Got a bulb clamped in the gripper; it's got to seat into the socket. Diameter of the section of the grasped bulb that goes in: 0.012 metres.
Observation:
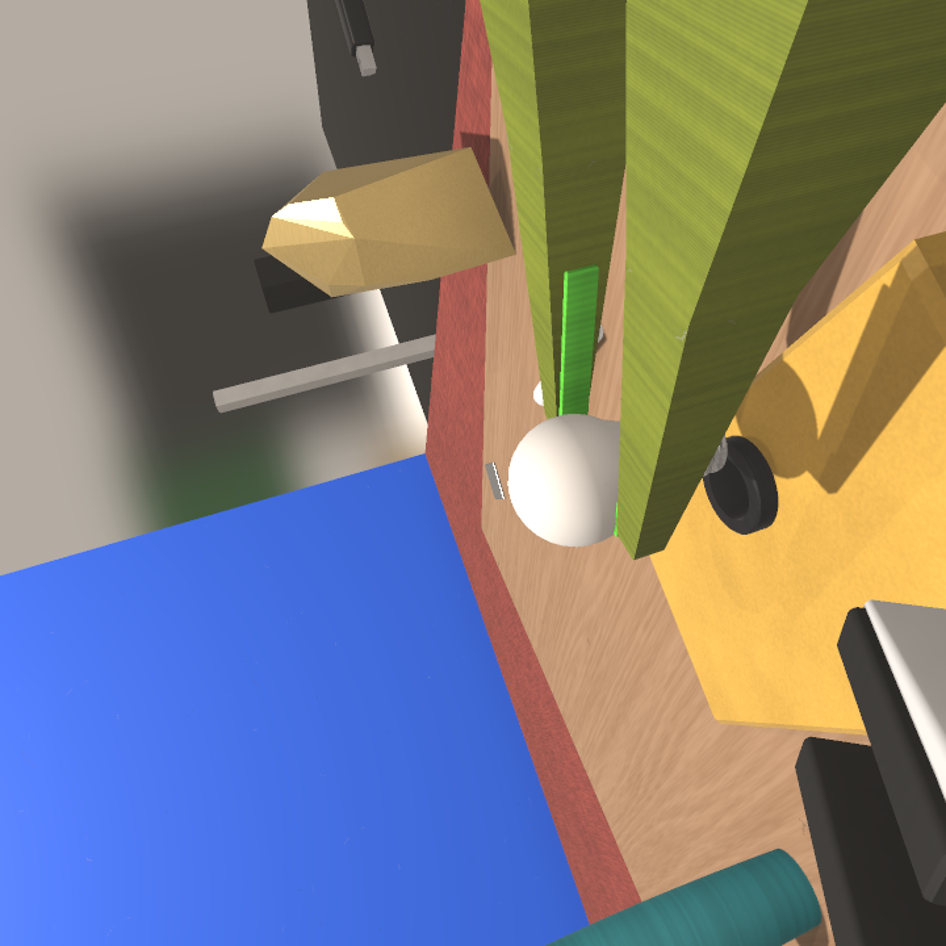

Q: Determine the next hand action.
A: Move the bulb 10 mm toward the bottom of the picture and 13 mm to the far side. Then slide it straight in.
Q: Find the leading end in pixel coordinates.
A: (708, 438)
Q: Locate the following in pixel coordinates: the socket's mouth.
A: (728, 488)
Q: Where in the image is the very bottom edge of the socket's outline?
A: (739, 520)
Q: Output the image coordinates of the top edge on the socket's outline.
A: (717, 456)
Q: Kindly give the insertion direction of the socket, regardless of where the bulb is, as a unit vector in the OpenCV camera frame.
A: [0.94, -0.28, 0.20]
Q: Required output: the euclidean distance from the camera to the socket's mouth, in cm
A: 15.2 cm
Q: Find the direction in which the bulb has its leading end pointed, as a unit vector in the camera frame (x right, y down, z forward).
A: [0.93, -0.28, 0.23]
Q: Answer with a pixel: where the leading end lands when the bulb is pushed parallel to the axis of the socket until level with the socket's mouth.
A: (746, 427)
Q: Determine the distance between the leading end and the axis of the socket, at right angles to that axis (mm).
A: 16
